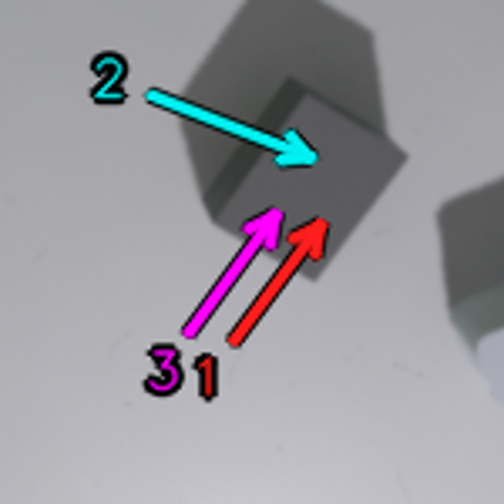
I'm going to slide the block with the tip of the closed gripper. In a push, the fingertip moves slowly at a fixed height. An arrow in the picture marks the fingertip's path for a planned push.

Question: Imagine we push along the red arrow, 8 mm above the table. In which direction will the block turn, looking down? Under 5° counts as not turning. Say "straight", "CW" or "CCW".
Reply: CCW
